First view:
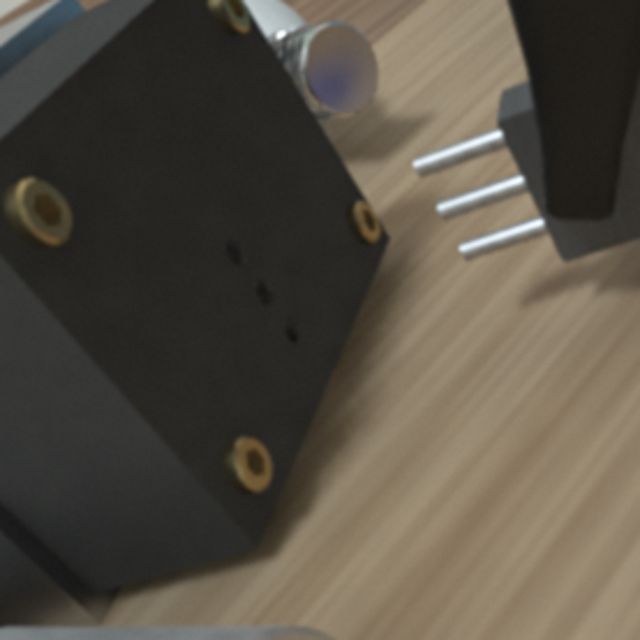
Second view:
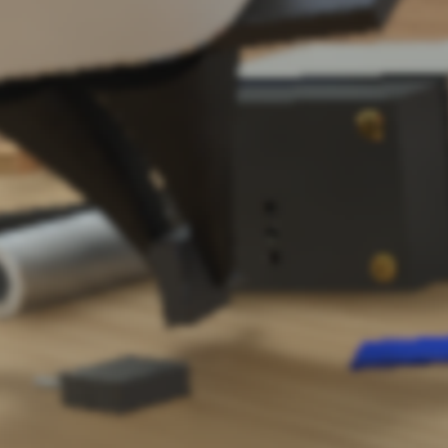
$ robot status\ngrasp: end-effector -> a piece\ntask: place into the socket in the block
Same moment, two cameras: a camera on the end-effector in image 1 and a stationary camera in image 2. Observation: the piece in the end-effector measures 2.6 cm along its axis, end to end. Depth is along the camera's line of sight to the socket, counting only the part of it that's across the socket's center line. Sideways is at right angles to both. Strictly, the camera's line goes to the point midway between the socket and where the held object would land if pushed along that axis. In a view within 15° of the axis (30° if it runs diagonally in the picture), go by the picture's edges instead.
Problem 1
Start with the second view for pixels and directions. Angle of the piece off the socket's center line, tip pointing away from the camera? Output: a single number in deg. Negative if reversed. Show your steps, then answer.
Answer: Tip at (234, 251)
20 mm back along its center line: (186, 277)
If it were straight, that would be at (180, 272)
The difference has a component of 3.2 px towards the camera
At about 4.47 px/mm, that's 3.2 / 4.47 = 0.7 mm
Its back end leans asin(0.7 / 20) = 2° that way, so its tip points away from the camera
Answer: 2

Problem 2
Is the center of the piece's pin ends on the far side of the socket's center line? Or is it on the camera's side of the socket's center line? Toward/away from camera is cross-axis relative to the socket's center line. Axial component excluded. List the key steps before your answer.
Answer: The second view: tip at (234, 251), socket at (271, 233)
The first view: tip at (441, 211), socket at (265, 293)
Let g be the gap along the axis, d the offset away from the second view's camera, and s the offset downward in the second view
s ≈ 0.8 mm
In the second view it looks 8.0 mm out along the axis: 0.53 g + 0.85 d = 8.0
In the first view it looks 18.9 mm out along the axis: 0.85 g - 0.4 d + 0.35 s = 18.9
Solving: g = 20.4 mm, d = -3.3 mm
Answer: Camera's side

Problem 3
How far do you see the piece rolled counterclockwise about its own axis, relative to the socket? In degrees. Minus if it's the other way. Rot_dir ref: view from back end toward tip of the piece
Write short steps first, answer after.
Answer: Across its tip, its midline runs from (228, 221) to (239, 281)
Matched to the socket, that would run from (230, 221) to (237, 282)
So it's rolled about 4° counterclockwise
Answer: 4

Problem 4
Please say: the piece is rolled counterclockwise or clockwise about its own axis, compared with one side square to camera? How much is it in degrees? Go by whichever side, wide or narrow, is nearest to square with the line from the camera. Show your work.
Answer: Across its tip, its midline runs from (228, 221) to (239, 281)
Square to the camera, that would run from (219, 224) to (248, 279)
So it's rolled about 20° clockwise
Answer: Clockwise, 20°

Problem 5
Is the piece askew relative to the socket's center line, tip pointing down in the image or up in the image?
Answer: Up

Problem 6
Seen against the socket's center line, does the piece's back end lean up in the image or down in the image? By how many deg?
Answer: Down, 4°
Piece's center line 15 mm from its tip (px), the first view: (582, 162)
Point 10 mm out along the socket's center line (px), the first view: (346, 263)
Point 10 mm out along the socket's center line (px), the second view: (246, 242)
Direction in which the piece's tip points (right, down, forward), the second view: [0.39, -0.18, 0.90]
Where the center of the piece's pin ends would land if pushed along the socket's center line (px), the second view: (285, 231)
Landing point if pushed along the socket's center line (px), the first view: (273, 274)

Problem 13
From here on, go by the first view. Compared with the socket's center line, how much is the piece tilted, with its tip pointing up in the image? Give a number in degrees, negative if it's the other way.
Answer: 1
